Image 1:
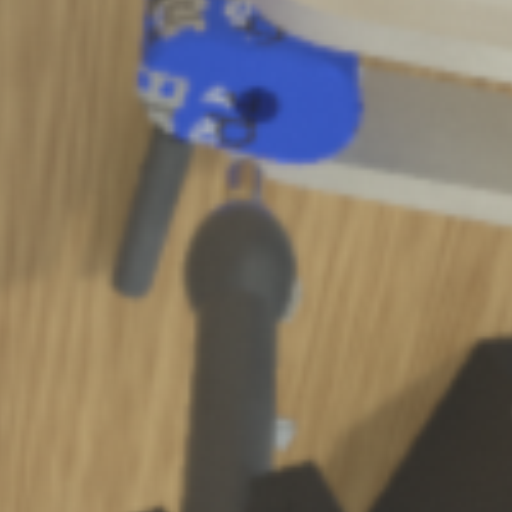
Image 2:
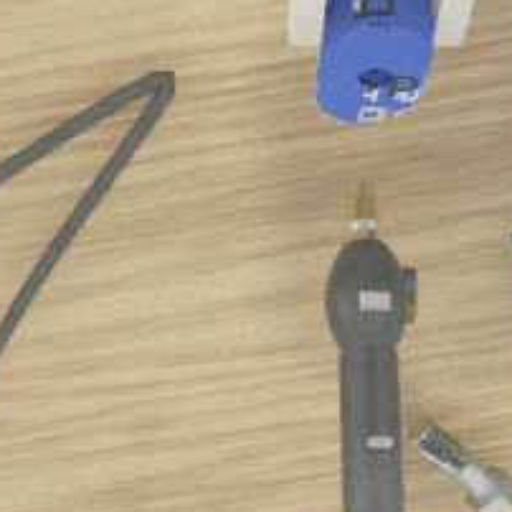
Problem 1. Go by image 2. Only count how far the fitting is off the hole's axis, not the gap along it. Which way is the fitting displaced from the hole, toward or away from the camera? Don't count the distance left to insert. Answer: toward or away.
away
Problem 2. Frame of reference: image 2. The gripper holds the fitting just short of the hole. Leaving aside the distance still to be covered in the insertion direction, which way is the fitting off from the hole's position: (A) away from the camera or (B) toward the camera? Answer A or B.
A
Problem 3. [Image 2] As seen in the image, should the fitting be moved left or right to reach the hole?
Right
